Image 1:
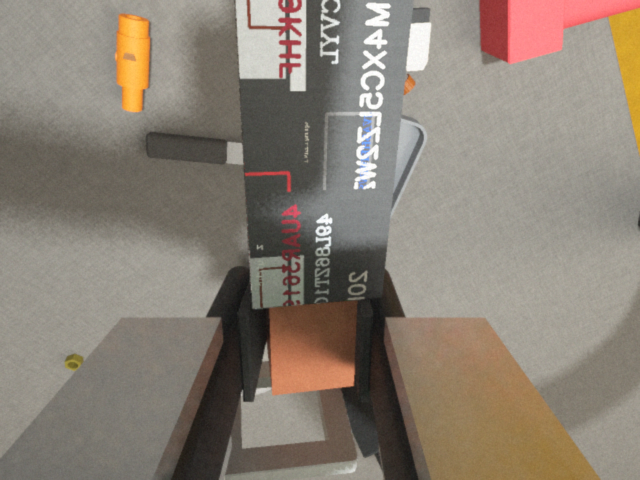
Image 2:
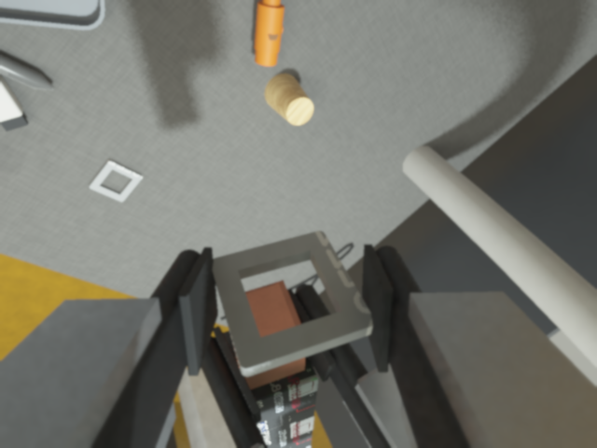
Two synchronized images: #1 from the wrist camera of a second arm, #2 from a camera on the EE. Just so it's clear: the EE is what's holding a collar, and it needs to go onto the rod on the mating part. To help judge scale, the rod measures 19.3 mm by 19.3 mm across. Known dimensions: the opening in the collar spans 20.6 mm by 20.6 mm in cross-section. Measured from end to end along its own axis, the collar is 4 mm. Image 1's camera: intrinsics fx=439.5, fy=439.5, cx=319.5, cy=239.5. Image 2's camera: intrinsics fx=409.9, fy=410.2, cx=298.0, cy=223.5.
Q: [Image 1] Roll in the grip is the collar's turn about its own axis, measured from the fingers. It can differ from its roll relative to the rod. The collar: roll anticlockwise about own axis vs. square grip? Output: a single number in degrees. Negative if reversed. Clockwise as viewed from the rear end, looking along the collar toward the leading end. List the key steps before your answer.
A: Across its leading end, its midline runs from [216, 413] to [344, 402]
Square in the fingers, that would run from [219, 432] to [336, 385]
So it's rolled about 20° anticlockwise
Final answer: 20
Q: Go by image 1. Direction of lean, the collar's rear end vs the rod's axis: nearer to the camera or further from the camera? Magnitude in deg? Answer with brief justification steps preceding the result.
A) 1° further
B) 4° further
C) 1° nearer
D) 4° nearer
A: Leading end at [282, 407]
10 mm back along its center line: [280, 432]
If it were straight, that would be at [282, 434]
The difference has a component of 2.1 px further from the camera
At about 3.17 px/mm, that's 2.1 / 3.17 = 0.7 mm
Its rear end leans asin(0.7 / 10) = 4° that way, so its leading end points nearer to the camera
Final answer: B
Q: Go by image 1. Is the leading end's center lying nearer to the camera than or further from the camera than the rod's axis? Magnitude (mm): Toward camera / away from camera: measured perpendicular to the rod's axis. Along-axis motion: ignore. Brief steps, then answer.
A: Image 1: leading end at [282, 407], rod at [307, 368]
Image 2: leading end at [288, 299], rod at [261, 313]
Let g be the gap along the axis, d the offset away from image 1's camera, and s the offset to the right in image 1
s ≈ -6.4 mm
In image 1 it looks 9.8 mm out along the axis: 0.73 g - 0.69 d - 0.03 s = 9.8
In image 2 it looks 2.5 mm out along the axis: 0.47 g + 0.85 d - 0.25 s = 2.5
Solving: g = 9.3 mm, d = -4.1 mm
Final answer: nearer, 4.1 mm
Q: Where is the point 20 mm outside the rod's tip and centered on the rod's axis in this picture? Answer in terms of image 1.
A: [306, 422]
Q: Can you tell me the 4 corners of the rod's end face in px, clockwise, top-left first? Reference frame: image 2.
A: [228, 299], [278, 283], [296, 329], [241, 347]
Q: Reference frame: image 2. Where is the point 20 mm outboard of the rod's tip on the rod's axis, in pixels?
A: [255, 274]
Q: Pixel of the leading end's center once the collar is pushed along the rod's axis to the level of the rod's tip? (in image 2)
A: [288, 316]
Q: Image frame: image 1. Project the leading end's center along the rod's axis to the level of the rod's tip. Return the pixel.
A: [281, 380]
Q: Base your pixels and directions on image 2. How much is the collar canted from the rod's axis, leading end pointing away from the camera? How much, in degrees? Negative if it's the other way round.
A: -5
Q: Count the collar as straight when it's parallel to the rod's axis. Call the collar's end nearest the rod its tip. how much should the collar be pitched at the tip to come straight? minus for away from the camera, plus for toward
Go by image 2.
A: -5°
